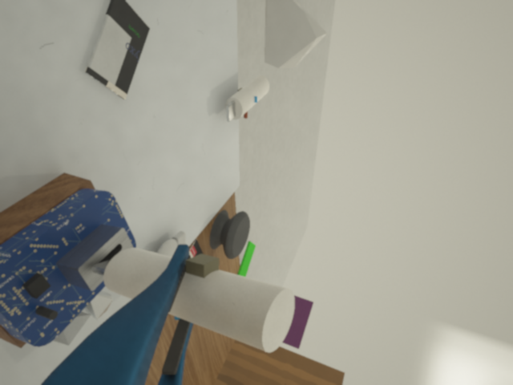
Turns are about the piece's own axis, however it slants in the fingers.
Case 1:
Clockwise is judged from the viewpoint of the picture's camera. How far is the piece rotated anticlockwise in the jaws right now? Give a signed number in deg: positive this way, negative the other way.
-8
